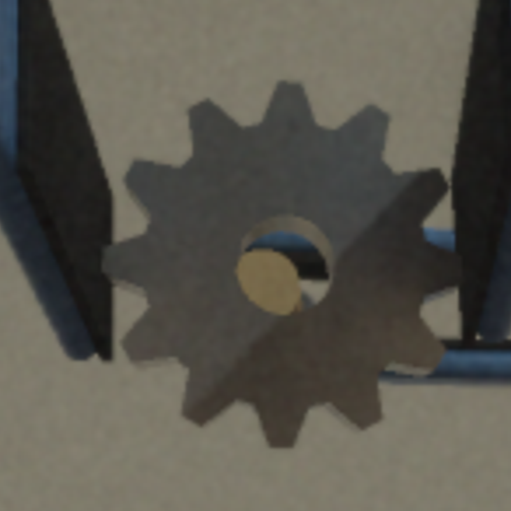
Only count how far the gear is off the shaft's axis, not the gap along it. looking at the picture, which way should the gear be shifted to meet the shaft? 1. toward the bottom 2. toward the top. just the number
2

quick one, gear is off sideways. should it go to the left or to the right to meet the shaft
to the left

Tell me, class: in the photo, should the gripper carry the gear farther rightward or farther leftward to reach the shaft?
It should carry it farther leftward.
